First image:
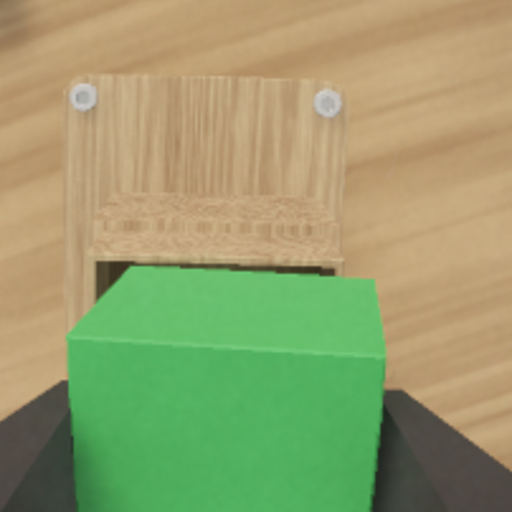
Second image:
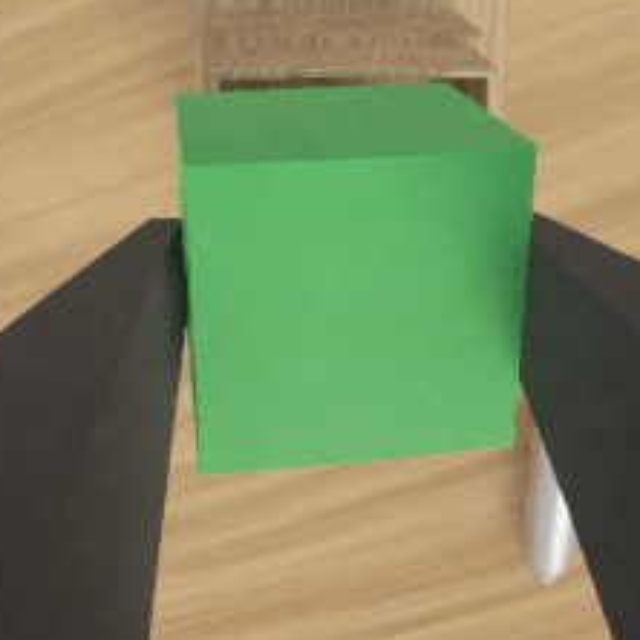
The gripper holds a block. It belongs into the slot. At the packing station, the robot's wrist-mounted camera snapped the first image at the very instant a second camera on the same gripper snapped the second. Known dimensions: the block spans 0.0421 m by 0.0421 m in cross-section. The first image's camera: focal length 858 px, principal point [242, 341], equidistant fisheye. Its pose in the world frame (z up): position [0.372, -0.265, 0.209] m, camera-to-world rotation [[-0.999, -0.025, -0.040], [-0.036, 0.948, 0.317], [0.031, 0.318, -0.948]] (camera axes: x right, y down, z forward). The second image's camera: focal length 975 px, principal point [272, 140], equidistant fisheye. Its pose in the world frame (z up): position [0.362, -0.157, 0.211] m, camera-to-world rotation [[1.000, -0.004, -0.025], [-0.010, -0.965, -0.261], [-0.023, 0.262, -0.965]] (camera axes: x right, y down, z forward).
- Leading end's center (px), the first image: [248, 385]
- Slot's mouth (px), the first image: [212, 377]
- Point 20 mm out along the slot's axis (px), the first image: [212, 421]
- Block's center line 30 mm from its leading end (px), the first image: [228, 460]
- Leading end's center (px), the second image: [314, 217]
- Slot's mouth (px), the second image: [353, 206]
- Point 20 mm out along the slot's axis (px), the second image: [361, 252]
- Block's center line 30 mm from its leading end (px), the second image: [350, 291]
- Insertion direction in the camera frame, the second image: [0.02, -0.26, 0.96]
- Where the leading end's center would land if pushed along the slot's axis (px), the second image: [314, 208]
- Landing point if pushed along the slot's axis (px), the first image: [247, 376]
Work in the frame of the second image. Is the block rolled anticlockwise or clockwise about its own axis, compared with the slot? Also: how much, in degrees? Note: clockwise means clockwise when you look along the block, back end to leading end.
0 degrees
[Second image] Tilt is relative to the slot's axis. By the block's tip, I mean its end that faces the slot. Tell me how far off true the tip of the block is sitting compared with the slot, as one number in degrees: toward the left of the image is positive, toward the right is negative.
8°
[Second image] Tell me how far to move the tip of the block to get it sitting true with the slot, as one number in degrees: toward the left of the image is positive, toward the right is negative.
-8°
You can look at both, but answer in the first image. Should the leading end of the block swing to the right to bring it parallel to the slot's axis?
No
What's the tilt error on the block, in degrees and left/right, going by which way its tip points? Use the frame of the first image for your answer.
8° right
